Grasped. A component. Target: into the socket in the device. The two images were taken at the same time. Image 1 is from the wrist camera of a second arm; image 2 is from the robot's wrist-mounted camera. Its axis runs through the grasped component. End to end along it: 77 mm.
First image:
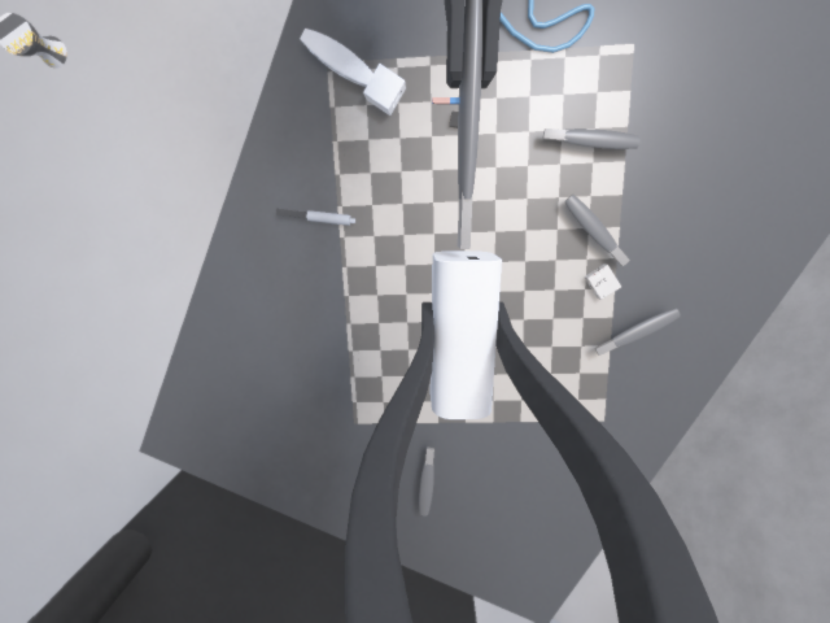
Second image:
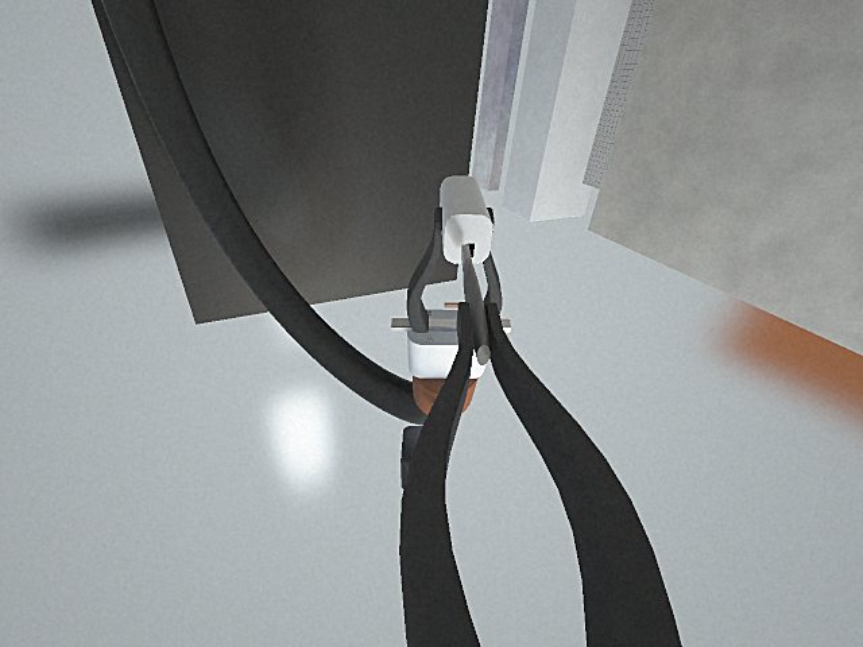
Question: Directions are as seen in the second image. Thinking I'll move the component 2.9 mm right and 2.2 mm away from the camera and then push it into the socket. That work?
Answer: Yes. It's already straight, so go ahead.
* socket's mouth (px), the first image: [473, 258]
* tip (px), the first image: [463, 247]
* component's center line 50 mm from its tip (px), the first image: [469, 92]
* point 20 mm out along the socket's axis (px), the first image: [475, 200]
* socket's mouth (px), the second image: [470, 250]
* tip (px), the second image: [464, 250]
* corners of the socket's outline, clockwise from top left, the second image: [467, 243], [474, 243], [473, 257], [466, 257]
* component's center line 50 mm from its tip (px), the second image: [475, 308]
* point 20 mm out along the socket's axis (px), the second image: [474, 269]
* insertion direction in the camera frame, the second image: [0.00, -0.59, 0.80]
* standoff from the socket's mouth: 3.5 mm
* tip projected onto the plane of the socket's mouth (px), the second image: [464, 247]
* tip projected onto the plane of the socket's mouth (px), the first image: [463, 257]
